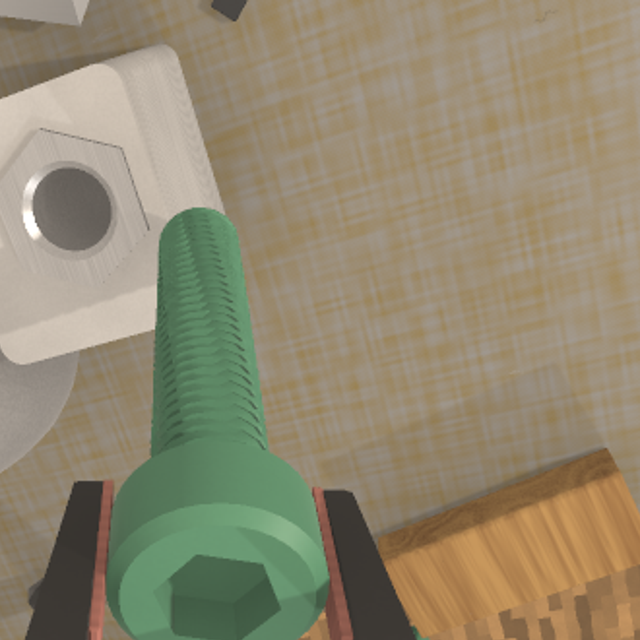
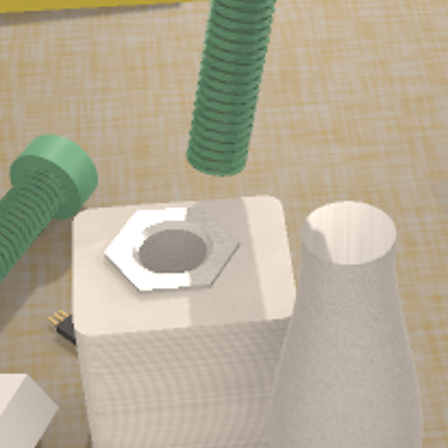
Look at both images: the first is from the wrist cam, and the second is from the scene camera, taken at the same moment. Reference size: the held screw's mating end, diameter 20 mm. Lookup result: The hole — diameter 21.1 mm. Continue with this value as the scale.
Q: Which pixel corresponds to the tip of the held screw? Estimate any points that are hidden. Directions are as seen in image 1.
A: (198, 244)
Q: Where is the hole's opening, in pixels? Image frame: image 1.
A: (69, 211)
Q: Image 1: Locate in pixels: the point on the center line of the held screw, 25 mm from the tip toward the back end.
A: (201, 290)
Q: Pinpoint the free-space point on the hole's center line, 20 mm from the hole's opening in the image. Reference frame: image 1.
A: (46, 230)
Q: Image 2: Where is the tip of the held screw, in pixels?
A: (215, 161)
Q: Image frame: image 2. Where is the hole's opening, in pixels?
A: (172, 246)
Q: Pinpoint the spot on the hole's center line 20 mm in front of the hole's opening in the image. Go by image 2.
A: (167, 197)
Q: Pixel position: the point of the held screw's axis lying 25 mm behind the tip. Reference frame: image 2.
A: (227, 93)
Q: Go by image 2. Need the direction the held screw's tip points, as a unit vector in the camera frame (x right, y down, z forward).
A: [-0.22, 0.81, 0.55]
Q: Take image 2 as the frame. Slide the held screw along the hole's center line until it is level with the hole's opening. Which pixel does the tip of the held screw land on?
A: (216, 179)
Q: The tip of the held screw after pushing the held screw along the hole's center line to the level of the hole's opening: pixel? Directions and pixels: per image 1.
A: (203, 237)
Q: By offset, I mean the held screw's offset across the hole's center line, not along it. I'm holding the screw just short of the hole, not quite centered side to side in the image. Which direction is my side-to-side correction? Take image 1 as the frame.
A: Leftward.
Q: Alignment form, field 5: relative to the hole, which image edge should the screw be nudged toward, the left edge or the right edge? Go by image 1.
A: Left edge
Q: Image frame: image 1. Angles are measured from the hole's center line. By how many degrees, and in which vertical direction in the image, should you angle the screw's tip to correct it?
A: 8.7° down
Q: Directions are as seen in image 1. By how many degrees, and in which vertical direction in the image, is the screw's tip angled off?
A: 8.7° up
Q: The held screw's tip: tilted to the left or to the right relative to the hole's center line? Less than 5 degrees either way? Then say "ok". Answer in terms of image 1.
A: Left
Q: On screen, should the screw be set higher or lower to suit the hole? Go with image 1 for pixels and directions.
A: higher
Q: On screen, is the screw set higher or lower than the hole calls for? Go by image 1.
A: lower
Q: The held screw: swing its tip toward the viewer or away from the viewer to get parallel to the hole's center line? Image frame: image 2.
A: Away
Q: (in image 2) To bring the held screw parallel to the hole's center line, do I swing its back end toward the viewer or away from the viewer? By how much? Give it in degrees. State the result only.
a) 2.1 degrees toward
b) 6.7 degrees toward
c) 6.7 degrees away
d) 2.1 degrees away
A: b
